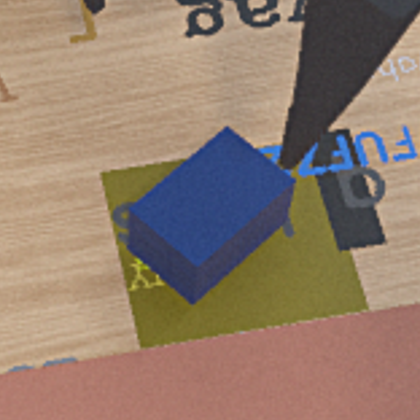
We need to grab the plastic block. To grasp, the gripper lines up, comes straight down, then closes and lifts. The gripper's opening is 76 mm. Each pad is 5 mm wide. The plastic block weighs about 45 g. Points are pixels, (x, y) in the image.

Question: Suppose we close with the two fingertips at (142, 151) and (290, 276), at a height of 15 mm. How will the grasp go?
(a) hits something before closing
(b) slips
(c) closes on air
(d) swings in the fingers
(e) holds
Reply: e
